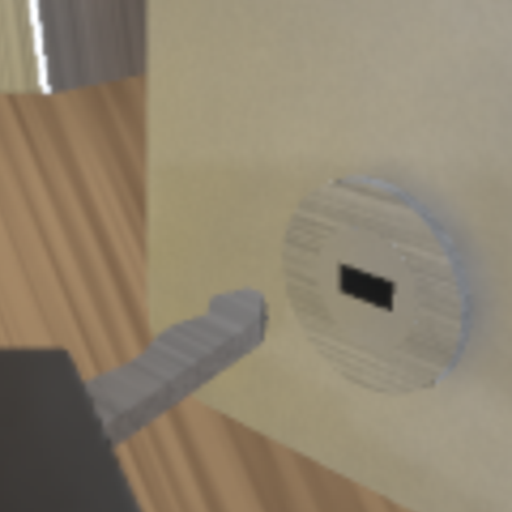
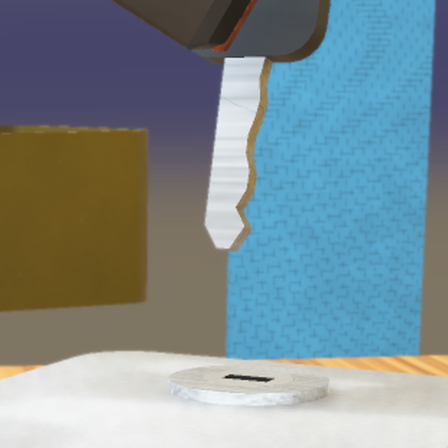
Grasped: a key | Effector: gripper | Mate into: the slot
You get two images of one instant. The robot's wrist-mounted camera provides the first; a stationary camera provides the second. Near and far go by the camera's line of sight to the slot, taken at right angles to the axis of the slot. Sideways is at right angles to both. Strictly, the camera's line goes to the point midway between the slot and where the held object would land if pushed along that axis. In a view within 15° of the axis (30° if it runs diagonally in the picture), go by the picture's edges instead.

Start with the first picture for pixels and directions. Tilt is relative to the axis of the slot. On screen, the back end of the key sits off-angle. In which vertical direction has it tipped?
Down

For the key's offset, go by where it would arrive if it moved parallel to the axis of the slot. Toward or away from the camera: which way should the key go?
Away from the camera

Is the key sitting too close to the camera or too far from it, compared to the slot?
Too close

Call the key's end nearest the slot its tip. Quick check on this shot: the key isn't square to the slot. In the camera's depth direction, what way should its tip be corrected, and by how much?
Away from the camera, 8°

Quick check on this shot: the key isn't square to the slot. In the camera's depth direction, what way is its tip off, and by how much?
Toward the camera, 8°
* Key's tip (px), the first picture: (258, 302)
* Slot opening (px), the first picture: (365, 286)
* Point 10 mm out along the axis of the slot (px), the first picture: (297, 311)
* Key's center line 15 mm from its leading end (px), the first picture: (138, 384)
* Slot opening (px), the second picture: (248, 378)
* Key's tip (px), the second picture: (226, 249)
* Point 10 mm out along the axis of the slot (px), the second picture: (250, 304)
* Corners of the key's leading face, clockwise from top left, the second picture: (216, 247), (229, 248), (237, 251), (224, 250)
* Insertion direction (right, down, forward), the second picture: [0.01, 0.98, 0.21]
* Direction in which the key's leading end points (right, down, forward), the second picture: [-0.12, 0.99, 0.00]
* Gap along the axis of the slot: 17.6 mm
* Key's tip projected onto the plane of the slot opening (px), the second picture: (224, 381)
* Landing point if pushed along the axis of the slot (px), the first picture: (383, 258)
